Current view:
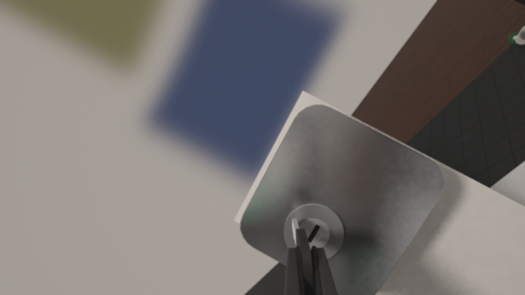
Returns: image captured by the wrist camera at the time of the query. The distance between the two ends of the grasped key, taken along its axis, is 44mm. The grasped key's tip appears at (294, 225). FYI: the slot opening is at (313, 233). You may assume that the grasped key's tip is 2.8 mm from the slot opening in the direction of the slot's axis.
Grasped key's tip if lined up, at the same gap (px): (313, 236)
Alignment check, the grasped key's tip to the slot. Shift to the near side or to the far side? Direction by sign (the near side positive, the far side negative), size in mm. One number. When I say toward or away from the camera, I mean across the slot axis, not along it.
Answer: -5.7
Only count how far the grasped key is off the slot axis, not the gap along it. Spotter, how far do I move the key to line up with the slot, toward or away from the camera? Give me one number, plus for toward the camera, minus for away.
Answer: -5.7 mm
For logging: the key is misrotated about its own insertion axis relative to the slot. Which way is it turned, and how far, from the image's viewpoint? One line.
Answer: counterclockwise 32 degrees
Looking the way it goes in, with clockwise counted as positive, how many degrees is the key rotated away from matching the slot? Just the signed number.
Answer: -32
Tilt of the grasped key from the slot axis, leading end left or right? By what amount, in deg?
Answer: Left, 6 deg
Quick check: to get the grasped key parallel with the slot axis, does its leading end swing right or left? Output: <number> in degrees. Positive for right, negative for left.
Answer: 6
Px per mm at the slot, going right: 2.1
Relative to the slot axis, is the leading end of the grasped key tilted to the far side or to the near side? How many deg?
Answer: Near side, 3 deg
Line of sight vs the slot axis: 22 deg
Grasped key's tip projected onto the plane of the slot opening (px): (294, 222)
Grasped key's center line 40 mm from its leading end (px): (306, 274)
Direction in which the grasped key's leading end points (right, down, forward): [0.00, -0.16, 0.99]
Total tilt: 7 deg
